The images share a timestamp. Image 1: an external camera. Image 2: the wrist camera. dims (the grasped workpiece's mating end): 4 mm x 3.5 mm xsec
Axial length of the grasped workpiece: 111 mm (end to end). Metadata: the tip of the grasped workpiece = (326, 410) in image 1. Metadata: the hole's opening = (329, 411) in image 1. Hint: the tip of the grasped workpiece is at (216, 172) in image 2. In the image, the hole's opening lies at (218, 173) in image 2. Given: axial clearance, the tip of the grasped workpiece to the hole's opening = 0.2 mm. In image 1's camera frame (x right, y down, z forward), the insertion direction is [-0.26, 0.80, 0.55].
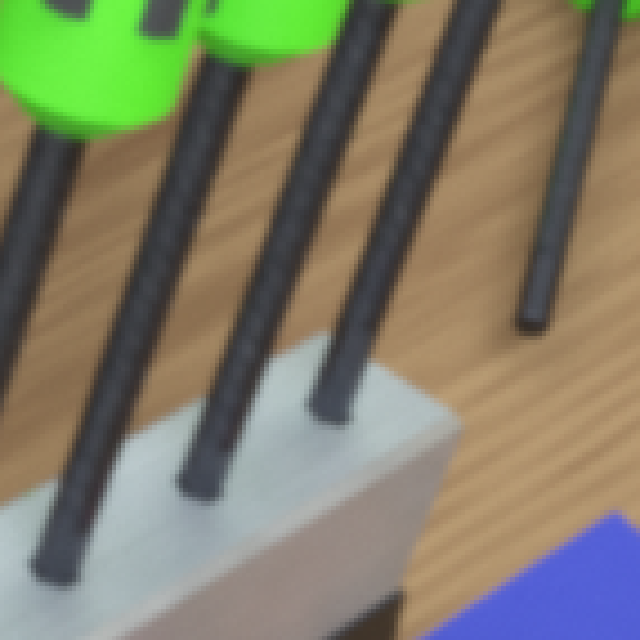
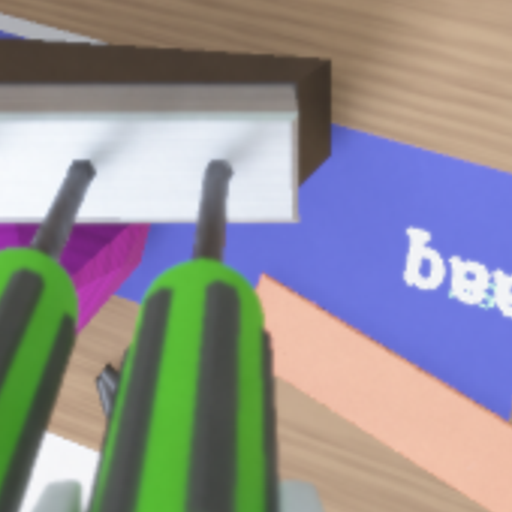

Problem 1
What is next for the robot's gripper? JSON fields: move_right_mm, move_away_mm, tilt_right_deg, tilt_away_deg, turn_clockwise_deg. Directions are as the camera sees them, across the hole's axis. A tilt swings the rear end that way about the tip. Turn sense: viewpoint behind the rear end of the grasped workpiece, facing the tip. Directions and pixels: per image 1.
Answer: {"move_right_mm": 0.2, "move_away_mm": 0.3, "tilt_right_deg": 0, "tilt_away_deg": 0, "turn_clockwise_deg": 0}
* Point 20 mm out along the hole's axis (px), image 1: (400, 224)
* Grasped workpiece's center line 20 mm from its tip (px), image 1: (396, 223)
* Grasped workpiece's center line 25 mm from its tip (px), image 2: (211, 225)
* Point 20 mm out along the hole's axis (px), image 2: (215, 215)
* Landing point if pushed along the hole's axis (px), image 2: (216, 172)
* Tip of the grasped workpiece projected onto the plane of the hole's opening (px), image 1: (326, 412)
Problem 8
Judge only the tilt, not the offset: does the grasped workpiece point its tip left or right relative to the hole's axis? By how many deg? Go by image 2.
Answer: 0.4° right
